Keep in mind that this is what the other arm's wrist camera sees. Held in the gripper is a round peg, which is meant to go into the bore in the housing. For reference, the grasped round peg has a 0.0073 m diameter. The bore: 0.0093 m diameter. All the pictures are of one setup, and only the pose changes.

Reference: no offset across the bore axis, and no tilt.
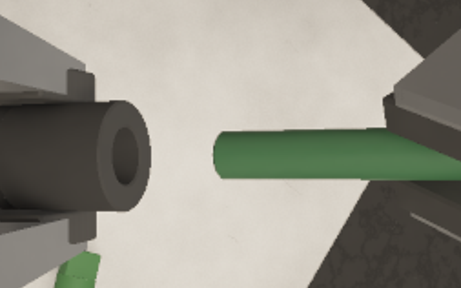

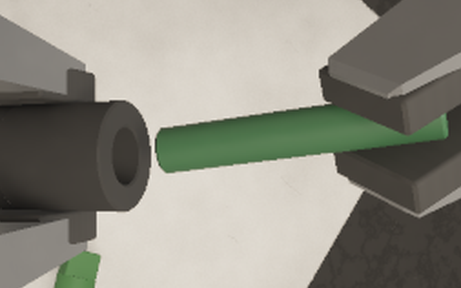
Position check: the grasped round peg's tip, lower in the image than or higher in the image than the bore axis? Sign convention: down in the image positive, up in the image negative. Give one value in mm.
-0.8
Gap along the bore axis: 5.7 mm

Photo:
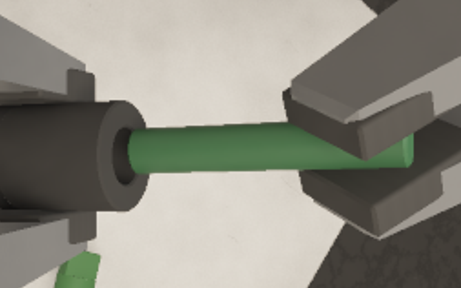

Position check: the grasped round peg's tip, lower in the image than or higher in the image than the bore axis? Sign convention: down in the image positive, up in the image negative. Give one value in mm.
-0.8
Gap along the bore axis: 0.9 mm

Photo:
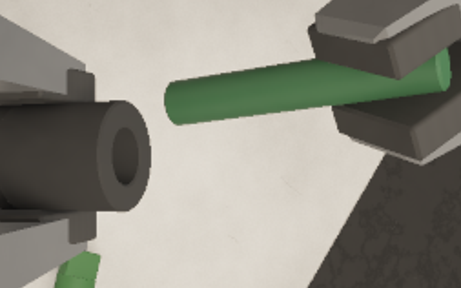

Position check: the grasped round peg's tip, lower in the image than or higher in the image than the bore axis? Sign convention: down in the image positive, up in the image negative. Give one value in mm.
-8.3
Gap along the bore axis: 5.9 mm

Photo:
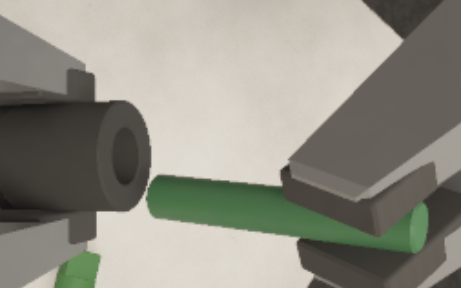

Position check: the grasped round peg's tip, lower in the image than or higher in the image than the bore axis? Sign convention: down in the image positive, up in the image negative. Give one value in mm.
+6.5
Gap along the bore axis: 3.3 mm

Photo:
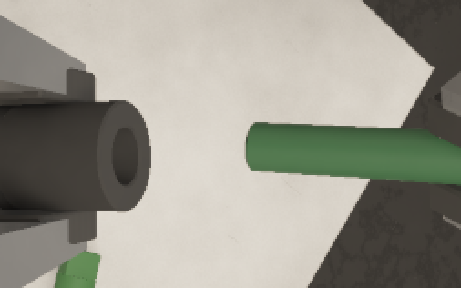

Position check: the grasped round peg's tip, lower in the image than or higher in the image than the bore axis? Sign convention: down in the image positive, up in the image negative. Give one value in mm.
-1.3
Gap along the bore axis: 21.5 mm

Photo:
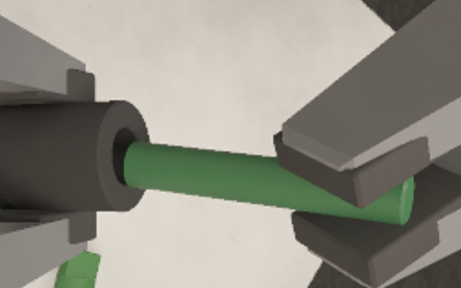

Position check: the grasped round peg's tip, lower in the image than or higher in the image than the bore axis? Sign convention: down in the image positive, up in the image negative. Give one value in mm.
+1.2
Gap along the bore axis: 1.7 mm

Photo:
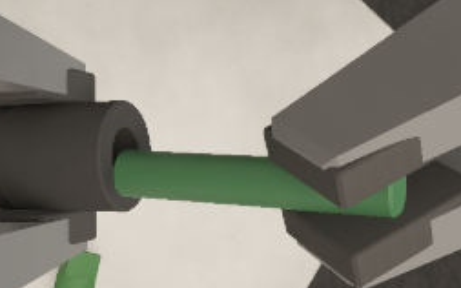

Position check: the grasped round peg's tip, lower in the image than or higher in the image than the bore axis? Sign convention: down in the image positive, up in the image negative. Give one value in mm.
+2.7
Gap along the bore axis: 1.5 mm
